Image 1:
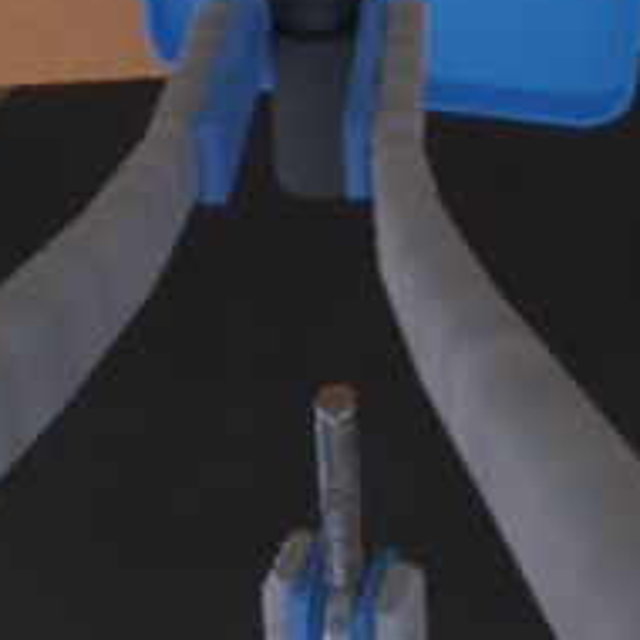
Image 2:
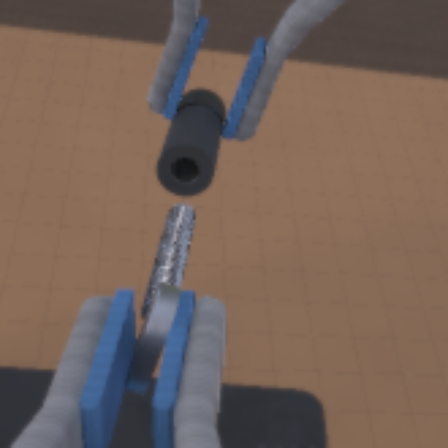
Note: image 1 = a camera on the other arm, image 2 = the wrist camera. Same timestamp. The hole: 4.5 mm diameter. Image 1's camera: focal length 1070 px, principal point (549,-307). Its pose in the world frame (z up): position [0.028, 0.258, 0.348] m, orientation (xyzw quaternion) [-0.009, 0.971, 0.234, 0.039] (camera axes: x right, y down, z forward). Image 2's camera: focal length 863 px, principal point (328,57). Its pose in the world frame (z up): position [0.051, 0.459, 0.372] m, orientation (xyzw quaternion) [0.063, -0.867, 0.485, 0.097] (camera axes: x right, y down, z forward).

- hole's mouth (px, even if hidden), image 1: (327,163)
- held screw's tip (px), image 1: (335,399)
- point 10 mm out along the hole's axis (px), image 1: (331,247)
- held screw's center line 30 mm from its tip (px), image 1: (345,623)
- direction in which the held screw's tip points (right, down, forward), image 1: [0.02, -0.96, -0.26]
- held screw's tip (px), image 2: (182,215)
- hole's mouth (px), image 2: (185,171)
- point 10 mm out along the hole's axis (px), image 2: (177,200)
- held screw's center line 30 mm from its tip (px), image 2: (146,358)
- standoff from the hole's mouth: 23.0 mm
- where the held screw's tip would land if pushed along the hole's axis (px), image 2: (199,143)
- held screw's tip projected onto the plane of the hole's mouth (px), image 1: (326,204)
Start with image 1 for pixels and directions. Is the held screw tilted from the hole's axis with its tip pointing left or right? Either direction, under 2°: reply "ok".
ok
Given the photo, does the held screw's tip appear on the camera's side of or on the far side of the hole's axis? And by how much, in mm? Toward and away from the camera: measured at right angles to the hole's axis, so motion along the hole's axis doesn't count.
camera's side, 5.6 mm
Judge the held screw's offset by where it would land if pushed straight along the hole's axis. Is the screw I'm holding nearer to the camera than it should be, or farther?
It's nearer than it should be.
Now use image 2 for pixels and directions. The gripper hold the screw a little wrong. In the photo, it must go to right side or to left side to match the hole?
Left side
